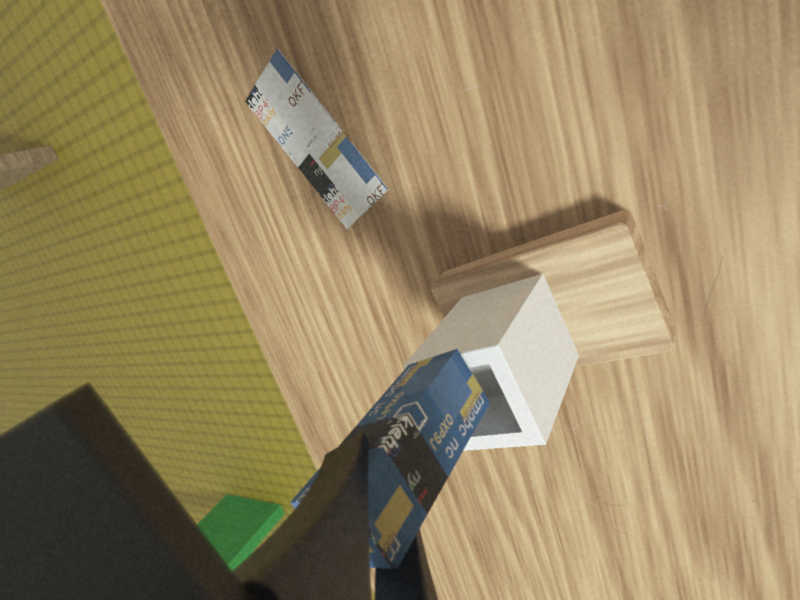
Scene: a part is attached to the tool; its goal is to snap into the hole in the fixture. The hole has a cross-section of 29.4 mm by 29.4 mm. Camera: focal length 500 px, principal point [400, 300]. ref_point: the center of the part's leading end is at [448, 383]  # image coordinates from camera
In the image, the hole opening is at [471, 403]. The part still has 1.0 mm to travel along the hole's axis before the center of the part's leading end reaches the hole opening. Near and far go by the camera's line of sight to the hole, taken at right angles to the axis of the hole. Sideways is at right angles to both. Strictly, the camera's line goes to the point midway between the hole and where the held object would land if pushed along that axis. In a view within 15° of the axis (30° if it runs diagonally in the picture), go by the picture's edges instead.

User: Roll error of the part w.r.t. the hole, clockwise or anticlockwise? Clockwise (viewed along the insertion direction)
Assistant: Anticlockwise
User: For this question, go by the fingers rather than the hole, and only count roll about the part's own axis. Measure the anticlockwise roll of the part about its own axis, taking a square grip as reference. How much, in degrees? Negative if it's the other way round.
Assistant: 0
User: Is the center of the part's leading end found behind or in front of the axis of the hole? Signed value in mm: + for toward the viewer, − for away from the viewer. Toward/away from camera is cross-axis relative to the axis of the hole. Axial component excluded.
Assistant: 3
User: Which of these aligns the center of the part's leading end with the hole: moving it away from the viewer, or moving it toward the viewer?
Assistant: Away
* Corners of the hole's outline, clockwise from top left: [422, 376], [489, 363], [522, 432], [455, 438]
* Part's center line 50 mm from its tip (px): [380, 478]
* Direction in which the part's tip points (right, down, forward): [0.47, -0.43, 0.77]
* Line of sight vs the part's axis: 43 degrees
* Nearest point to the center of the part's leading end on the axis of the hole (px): [470, 405]
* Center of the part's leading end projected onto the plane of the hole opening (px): [449, 381]
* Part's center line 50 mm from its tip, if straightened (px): [380, 479]
